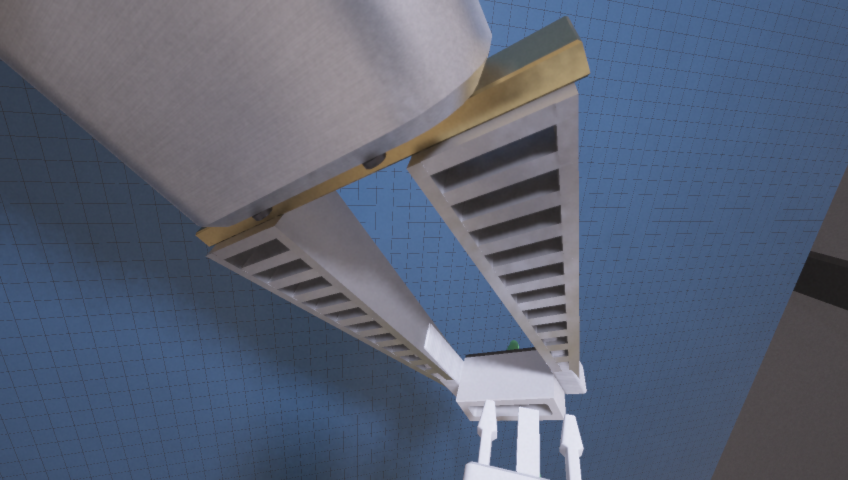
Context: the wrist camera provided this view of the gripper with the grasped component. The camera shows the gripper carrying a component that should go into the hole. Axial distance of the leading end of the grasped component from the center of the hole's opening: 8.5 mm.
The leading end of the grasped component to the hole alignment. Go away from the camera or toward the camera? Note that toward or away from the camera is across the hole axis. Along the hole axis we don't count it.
Away

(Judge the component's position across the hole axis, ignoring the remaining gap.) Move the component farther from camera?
Yes

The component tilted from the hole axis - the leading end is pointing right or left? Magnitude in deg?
Left, 1 degree

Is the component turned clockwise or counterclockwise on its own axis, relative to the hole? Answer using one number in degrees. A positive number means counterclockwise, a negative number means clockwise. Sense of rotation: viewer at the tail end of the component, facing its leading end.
-23

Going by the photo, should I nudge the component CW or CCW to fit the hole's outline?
Nudge it 23° CCW.
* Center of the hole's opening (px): (508, 410)
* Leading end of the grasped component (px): (528, 412)
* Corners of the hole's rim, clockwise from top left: (466, 406), (547, 403), (553, 415), (473, 416)
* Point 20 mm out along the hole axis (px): (503, 466)
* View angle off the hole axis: 59 degrees
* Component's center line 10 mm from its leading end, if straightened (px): (527, 443)
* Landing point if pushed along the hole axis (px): (528, 390)
